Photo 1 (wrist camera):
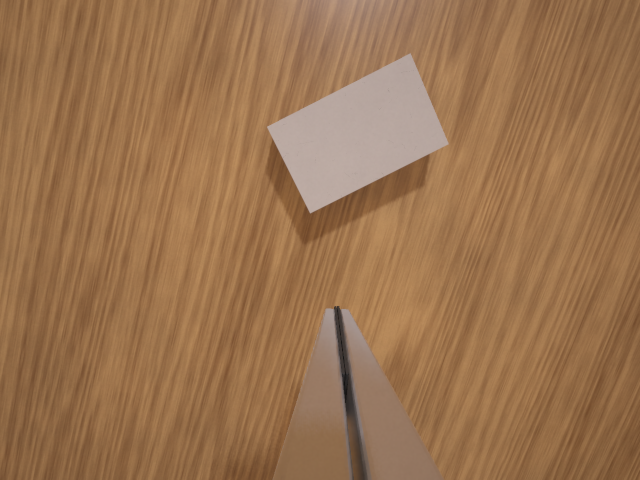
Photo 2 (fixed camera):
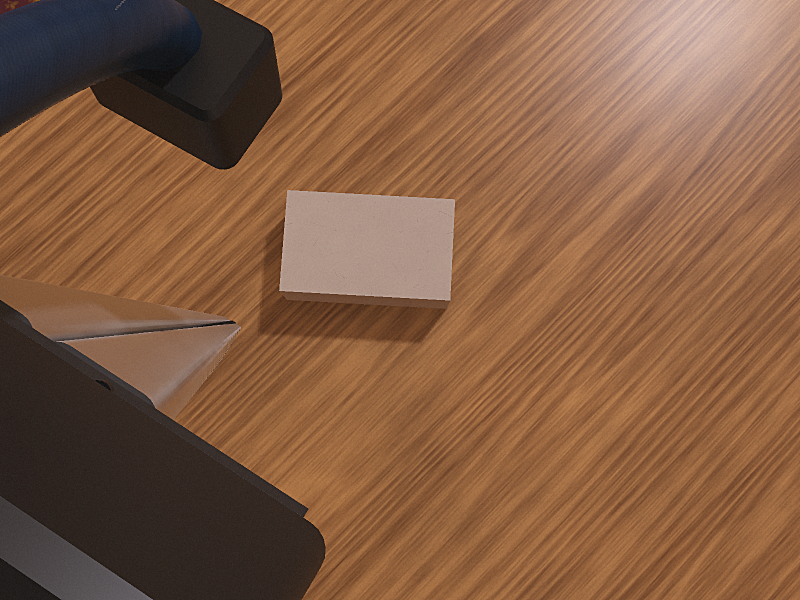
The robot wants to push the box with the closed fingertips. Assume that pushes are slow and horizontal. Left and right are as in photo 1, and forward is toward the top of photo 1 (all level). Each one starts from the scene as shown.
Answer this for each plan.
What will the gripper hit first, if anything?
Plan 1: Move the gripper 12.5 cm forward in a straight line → Nothing
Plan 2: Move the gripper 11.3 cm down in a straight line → The table
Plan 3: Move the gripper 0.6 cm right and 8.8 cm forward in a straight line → Nothing
